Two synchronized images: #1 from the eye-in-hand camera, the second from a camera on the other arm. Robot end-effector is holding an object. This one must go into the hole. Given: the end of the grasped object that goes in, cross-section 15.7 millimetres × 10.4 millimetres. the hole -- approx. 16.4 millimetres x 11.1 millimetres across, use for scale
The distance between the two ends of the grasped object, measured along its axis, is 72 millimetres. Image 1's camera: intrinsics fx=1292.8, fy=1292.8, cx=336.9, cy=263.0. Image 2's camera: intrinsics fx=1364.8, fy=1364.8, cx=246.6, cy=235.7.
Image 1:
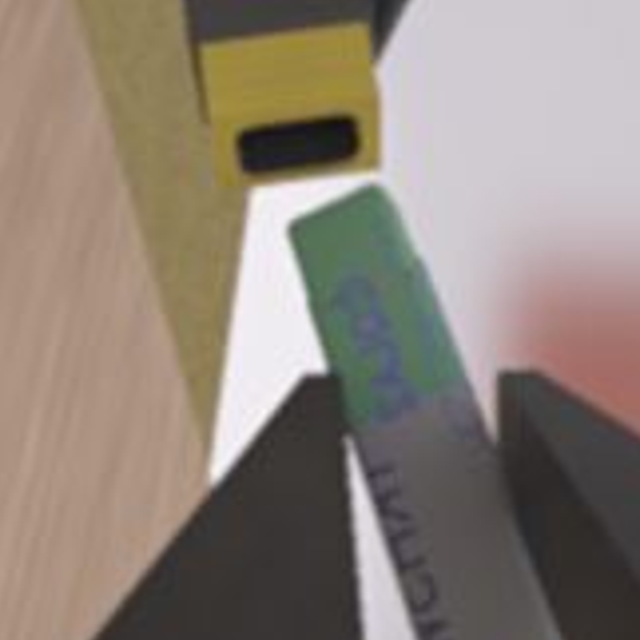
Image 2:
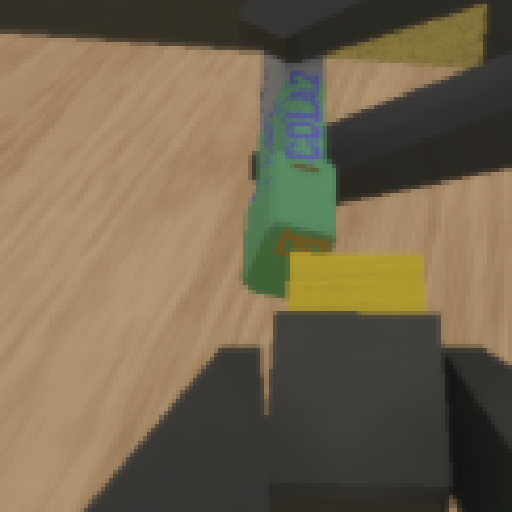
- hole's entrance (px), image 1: (298, 145)
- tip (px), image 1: (340, 215)
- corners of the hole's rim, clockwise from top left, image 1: (236, 130), (355, 113), (356, 159), (244, 176)
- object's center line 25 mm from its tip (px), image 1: (394, 365)
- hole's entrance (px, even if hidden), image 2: (355, 318)
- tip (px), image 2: (288, 263)
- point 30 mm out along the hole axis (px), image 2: (356, 195)
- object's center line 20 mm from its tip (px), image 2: (290, 170)
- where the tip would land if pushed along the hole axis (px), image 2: (286, 291)
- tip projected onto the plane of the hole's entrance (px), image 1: (334, 179)
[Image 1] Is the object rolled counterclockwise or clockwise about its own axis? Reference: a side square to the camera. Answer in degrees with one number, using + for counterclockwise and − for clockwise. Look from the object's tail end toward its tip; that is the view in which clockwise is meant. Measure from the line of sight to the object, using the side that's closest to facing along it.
11
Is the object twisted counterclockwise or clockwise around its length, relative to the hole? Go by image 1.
counterclockwise
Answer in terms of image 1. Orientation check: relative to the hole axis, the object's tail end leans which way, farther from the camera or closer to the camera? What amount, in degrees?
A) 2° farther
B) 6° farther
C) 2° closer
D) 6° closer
A
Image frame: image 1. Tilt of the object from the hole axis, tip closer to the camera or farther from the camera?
closer
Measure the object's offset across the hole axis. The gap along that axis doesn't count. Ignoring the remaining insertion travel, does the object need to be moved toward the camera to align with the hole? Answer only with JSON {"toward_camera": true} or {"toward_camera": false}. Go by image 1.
{"toward_camera": true}
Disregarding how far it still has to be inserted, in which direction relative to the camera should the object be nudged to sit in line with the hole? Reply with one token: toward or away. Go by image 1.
toward
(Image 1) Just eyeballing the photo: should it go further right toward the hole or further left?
It should go further left.
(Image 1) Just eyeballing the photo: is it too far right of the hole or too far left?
It's too far right.
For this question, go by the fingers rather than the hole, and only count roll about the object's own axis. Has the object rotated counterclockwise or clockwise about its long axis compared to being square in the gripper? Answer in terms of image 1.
counterclockwise
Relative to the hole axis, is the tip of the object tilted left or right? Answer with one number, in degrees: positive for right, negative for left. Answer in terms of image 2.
2
